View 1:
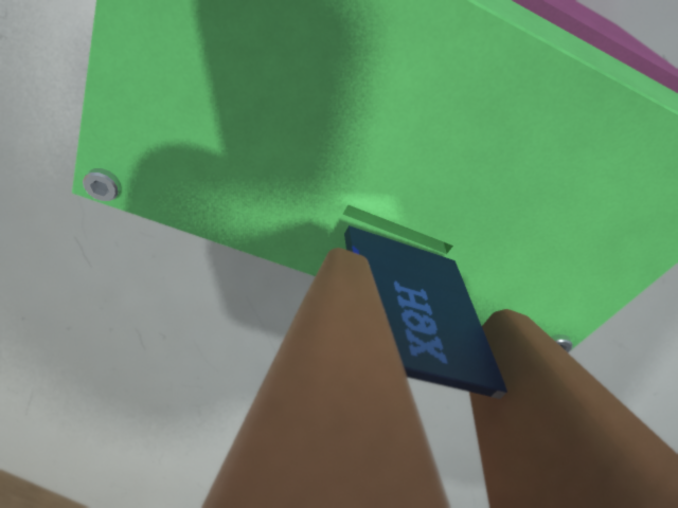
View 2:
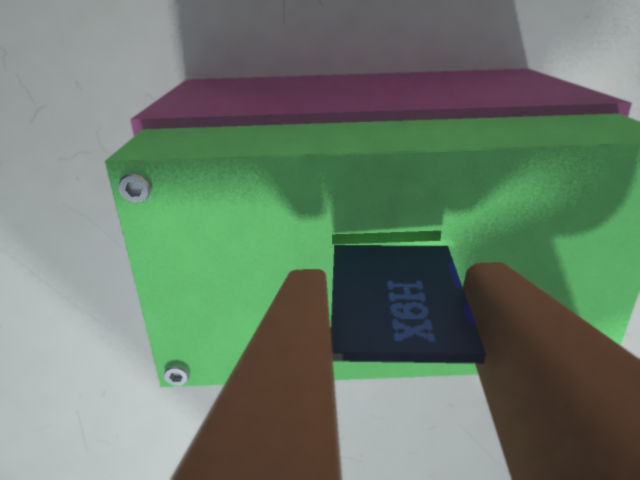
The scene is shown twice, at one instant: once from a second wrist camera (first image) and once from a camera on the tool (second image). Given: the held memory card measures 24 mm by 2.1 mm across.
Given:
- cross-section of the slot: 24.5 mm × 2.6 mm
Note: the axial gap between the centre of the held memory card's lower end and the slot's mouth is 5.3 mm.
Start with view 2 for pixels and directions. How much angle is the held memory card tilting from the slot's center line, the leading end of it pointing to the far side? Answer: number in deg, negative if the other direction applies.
-2

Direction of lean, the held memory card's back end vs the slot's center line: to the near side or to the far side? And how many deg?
Far side, 2°

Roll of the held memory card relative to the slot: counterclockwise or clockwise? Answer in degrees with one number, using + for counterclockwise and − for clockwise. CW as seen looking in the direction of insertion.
0

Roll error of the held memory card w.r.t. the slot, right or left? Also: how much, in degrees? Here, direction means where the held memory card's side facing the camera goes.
0°

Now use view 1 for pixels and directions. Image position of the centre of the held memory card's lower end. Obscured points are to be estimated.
(401, 246)

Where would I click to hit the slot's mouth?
(399, 230)

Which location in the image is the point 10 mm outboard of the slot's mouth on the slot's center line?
(403, 262)

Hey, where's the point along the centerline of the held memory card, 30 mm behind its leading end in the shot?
(435, 369)

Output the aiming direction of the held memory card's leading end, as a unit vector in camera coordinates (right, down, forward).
[-0.08, -0.63, 0.77]

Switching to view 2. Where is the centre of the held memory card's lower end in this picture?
(390, 248)

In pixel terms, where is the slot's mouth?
(386, 237)

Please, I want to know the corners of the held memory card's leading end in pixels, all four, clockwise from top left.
(334, 244), (447, 244), (446, 253), (334, 252)

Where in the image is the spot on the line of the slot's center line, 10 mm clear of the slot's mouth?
(393, 259)

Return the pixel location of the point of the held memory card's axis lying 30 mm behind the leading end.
(405, 349)

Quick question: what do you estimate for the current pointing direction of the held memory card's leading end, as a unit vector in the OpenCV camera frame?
[0.05, -0.52, 0.85]

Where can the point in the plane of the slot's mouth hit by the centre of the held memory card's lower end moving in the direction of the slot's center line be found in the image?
(386, 237)

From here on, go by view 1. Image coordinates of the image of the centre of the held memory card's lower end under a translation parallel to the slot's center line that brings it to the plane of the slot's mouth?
(399, 230)
